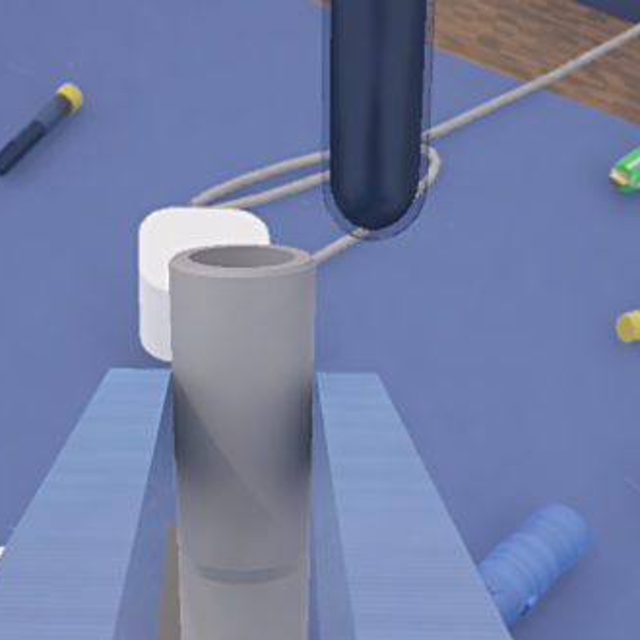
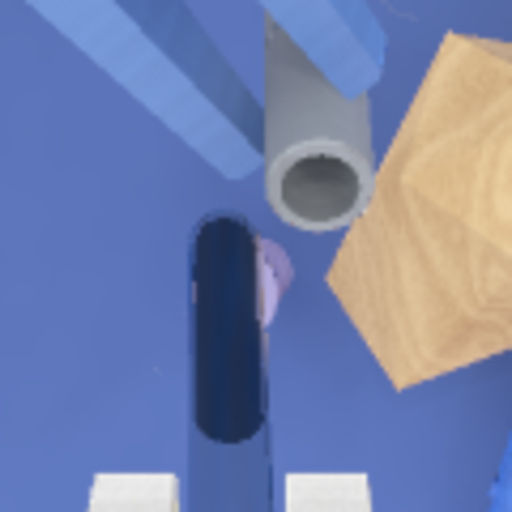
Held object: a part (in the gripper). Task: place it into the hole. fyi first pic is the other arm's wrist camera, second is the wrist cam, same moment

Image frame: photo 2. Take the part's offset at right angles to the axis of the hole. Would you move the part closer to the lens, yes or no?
Yes
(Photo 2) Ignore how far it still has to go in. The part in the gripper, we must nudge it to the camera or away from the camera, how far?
To the camera, 3.1 mm.
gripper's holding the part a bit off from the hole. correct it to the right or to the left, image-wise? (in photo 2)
to the right
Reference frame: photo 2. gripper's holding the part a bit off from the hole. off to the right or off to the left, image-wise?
to the left
